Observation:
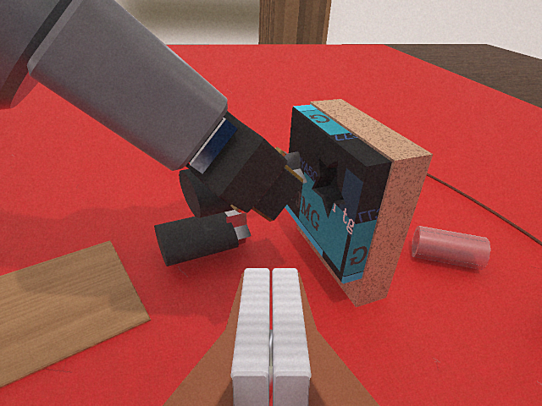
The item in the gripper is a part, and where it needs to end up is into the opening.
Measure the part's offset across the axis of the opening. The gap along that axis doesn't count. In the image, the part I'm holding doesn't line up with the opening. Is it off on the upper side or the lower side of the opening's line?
upper

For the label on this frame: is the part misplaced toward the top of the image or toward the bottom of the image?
Top

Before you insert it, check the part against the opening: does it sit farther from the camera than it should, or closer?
Farther

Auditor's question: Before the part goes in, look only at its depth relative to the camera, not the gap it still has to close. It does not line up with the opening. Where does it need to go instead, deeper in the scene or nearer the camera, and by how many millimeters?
Nearer the camera, 4.5 mm

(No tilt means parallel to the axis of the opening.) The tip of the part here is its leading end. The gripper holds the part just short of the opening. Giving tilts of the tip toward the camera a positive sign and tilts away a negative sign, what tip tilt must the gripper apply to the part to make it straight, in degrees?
+3°

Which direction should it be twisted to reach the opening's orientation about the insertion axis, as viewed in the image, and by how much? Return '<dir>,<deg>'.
clockwise,5

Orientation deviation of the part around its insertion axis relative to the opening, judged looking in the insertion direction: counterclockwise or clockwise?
counterclockwise

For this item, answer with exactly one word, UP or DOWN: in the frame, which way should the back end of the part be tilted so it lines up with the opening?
UP

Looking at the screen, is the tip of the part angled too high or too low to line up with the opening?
Too high

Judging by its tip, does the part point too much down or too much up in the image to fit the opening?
up
